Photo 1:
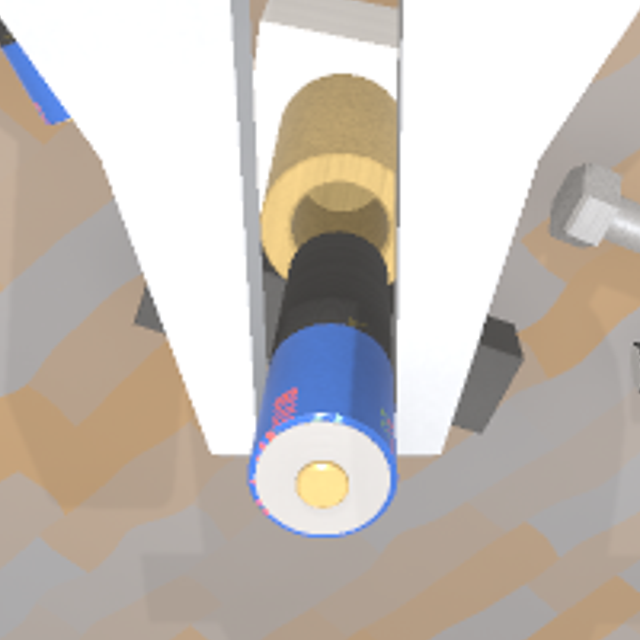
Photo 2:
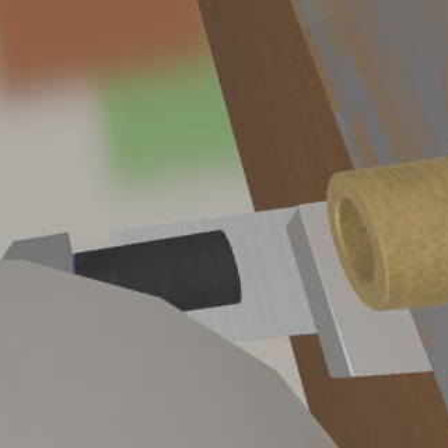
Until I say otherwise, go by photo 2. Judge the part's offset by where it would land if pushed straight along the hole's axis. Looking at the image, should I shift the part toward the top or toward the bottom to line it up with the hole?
Shift it toward the top of the image.
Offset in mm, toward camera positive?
3.2 mm
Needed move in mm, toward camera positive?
-3.2 mm
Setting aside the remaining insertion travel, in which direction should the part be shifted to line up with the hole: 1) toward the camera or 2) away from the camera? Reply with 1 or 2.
2
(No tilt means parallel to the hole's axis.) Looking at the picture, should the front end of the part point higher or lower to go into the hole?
lower
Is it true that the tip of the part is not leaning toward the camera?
Yes
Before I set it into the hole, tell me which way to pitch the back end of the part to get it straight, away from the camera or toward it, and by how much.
Away from the camera by 4.6°
